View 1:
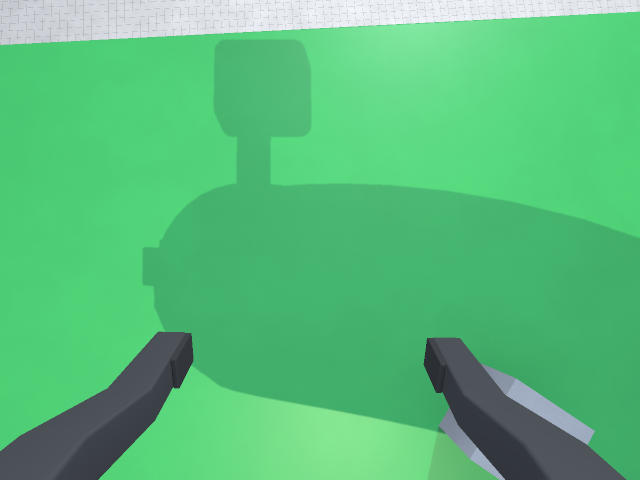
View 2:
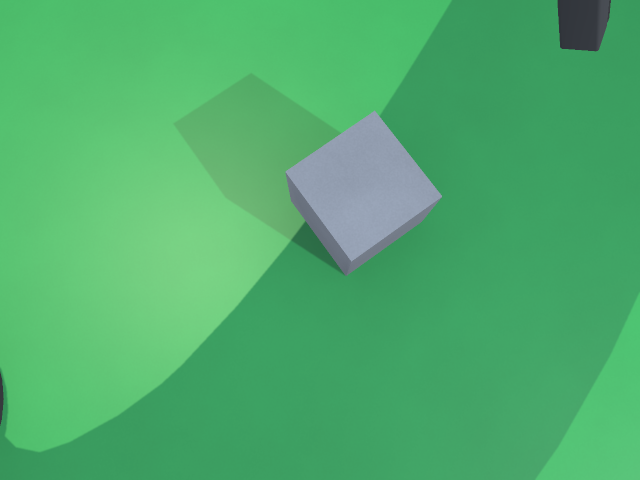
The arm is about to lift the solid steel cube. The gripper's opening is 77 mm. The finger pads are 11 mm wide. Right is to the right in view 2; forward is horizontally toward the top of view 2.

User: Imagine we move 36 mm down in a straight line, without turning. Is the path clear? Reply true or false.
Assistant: true
